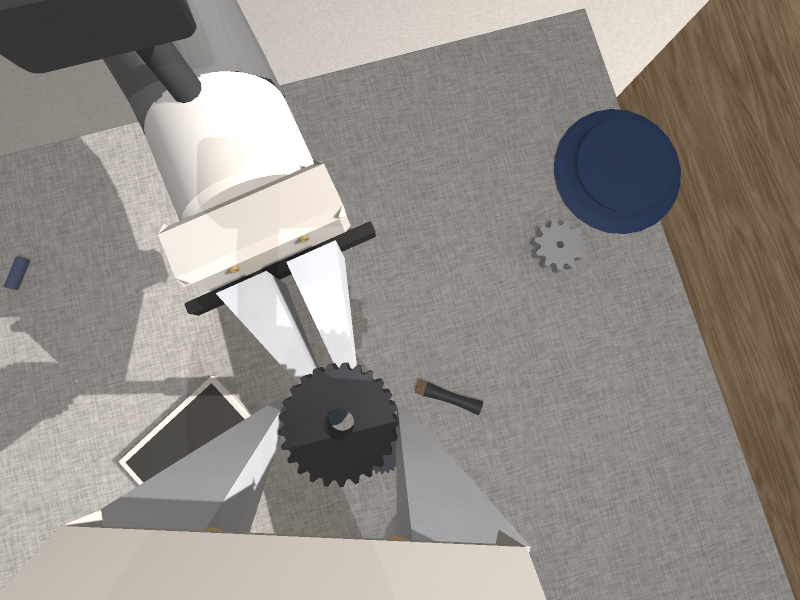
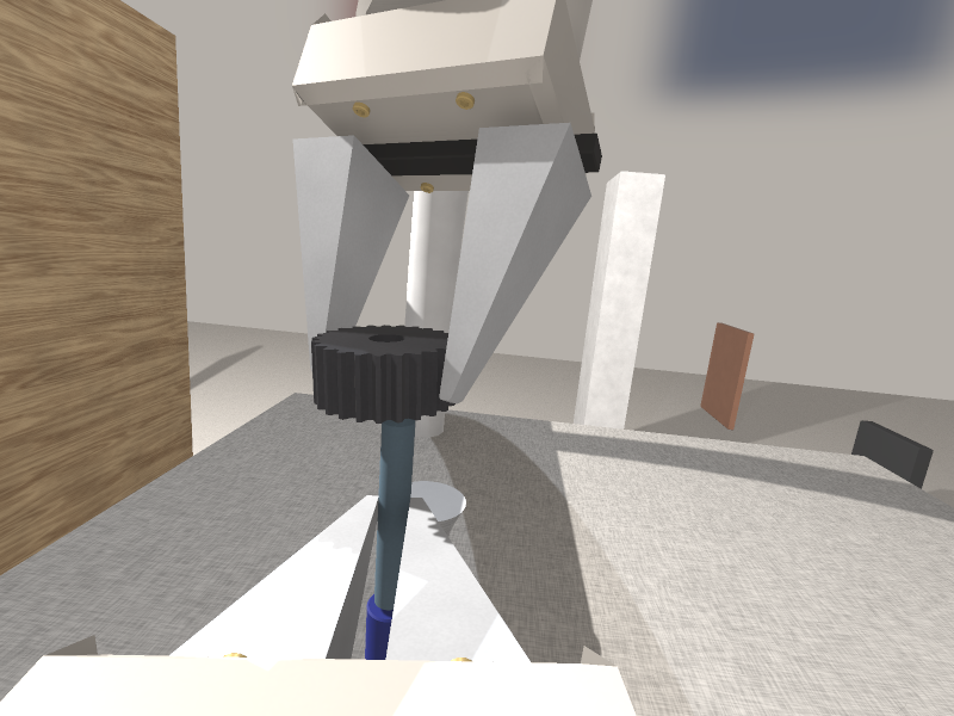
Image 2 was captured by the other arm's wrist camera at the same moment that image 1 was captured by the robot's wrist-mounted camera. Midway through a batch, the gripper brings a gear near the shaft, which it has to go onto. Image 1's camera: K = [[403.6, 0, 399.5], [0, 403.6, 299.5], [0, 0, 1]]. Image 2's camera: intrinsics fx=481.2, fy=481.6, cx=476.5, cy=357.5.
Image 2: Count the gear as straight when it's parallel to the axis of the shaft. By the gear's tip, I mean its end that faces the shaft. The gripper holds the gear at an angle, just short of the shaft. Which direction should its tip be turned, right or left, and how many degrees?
Left, 2.8 degrees

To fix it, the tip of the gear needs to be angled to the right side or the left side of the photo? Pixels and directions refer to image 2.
It needs to be angled to the left side.

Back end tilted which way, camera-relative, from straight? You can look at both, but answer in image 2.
Away from the camera.

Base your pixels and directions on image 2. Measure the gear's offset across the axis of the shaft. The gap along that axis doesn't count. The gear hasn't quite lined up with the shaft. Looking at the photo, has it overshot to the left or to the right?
It has overshot to the left.

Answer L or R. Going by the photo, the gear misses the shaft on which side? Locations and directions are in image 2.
L

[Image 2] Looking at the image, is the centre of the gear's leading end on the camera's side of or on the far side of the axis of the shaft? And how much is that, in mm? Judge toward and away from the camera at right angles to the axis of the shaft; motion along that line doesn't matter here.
far side, 2.8 mm

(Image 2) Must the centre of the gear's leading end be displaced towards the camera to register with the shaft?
yes

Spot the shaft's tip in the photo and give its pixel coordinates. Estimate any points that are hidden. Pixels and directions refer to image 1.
(332, 413)

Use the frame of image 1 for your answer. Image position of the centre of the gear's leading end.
(342, 416)

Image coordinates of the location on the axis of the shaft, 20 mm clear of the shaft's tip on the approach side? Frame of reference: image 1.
(323, 420)

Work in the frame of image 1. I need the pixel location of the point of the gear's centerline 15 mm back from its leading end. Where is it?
(339, 422)

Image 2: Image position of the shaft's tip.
(399, 414)

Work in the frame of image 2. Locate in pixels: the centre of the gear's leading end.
(387, 396)

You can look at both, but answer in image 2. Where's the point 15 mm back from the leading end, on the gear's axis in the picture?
(387, 348)

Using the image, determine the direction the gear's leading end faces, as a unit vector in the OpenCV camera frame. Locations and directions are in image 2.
[-0.04, 0.97, 0.25]

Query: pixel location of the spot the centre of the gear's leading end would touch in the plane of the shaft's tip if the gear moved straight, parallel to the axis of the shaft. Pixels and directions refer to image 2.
(387, 409)

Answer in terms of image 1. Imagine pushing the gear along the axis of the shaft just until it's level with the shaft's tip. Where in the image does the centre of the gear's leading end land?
(344, 415)
